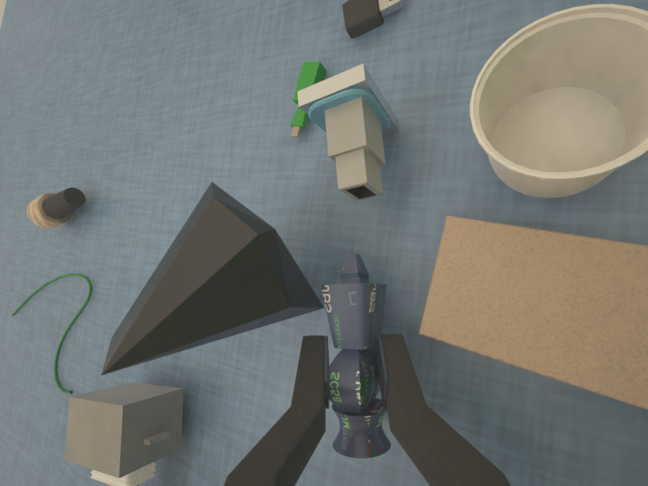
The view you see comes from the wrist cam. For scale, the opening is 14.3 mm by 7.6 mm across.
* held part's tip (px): [354, 254]
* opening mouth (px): [361, 192]
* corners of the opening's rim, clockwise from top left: [345, 190], [363, 185], [376, 195], [359, 199]
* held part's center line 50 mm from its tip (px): [359, 380]
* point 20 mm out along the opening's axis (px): [366, 241]

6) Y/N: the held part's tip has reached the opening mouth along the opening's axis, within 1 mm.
no
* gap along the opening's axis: 23.1 mm
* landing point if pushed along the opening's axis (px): [349, 201]

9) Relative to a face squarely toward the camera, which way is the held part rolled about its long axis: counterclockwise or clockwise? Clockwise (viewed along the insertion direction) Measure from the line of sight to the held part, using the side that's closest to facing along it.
counterclockwise

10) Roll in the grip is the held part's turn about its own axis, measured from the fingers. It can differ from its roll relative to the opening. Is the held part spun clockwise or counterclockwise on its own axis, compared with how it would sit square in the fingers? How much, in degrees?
counterclockwise, 22 degrees

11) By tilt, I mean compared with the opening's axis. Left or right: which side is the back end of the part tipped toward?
Left

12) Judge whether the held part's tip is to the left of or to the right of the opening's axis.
left

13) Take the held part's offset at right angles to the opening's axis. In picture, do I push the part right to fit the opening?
Yes

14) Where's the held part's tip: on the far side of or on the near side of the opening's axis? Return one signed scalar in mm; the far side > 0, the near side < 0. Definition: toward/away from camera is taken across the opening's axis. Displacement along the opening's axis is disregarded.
9.9

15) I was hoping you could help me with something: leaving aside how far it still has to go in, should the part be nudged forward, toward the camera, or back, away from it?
forward

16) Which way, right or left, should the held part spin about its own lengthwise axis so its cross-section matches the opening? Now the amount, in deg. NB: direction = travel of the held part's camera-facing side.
left, 4 degrees

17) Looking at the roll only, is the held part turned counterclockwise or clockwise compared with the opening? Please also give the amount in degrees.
clockwise, 4 degrees
